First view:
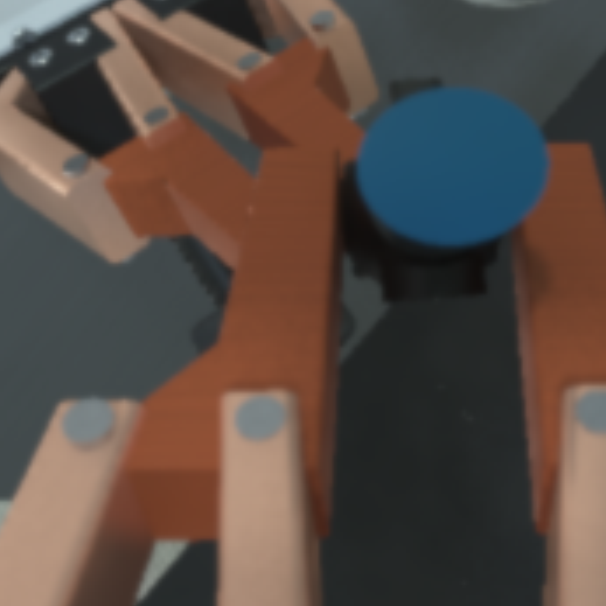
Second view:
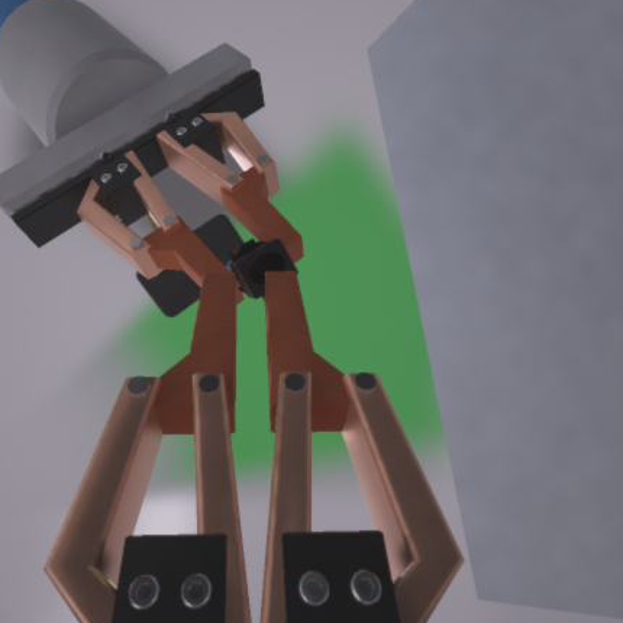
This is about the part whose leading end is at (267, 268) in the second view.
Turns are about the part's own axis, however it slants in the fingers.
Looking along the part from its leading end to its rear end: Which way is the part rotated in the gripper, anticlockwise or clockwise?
Clockwise

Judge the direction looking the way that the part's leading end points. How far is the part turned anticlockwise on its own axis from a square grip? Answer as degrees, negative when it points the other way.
4

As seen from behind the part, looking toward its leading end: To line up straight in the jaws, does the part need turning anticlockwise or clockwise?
Clockwise

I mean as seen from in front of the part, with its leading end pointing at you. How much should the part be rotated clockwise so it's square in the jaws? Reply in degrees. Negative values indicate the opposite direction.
-4

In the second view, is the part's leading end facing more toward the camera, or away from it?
Toward
